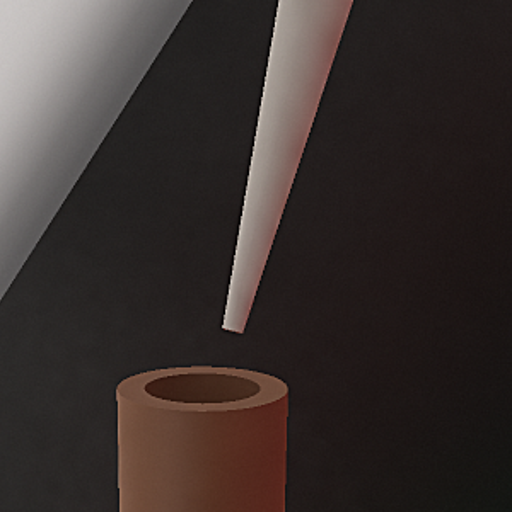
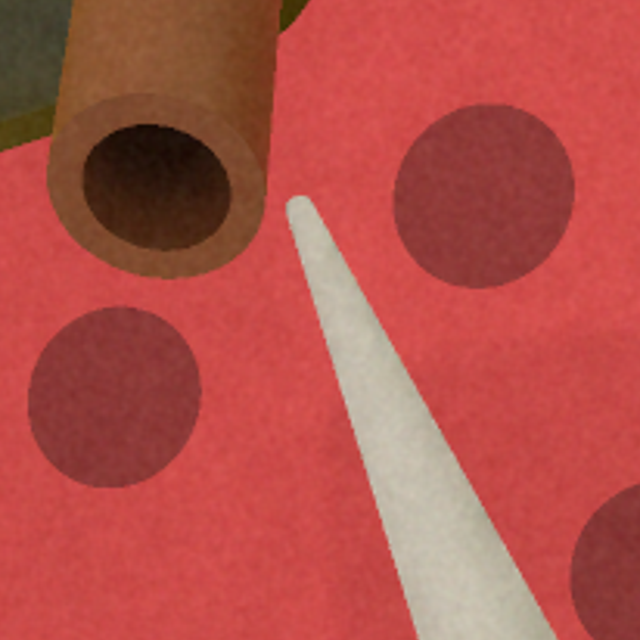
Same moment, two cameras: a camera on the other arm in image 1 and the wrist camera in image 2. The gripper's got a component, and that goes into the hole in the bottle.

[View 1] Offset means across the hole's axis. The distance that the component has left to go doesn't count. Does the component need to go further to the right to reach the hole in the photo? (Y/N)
N

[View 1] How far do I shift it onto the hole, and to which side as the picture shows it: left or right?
2.4 mm to the left

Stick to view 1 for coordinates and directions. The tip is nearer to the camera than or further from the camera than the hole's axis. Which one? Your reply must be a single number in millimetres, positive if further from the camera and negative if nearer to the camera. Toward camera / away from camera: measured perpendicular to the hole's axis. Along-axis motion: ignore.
+8.7

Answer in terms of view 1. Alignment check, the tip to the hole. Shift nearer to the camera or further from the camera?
Nearer

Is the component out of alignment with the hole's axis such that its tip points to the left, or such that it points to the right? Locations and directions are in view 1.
Left

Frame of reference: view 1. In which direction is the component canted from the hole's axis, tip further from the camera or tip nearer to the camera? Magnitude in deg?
15° nearer

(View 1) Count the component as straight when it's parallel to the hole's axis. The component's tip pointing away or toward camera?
toward
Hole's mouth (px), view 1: (202, 387)
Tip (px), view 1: (232, 330)
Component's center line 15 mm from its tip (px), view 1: (277, 152)
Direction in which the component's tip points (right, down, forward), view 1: [-0.24, 0.96, 0.14]
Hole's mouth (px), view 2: (156, 188)
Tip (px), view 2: (298, 206)
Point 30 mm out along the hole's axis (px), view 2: (120, 501)
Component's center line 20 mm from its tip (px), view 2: (397, 435)
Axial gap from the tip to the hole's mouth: 2.6 mm
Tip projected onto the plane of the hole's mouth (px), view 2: (300, 182)
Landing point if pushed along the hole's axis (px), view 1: (232, 361)

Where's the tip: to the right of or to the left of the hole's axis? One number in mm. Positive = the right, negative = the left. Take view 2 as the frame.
+8.8

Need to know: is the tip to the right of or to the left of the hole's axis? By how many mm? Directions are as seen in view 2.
8.8 mm right

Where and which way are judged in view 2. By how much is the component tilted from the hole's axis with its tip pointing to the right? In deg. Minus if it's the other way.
-19

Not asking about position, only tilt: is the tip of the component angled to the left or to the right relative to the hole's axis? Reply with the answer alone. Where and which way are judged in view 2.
Left

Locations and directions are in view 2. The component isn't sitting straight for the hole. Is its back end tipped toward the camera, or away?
Away

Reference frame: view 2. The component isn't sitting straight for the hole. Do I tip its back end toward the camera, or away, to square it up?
Toward
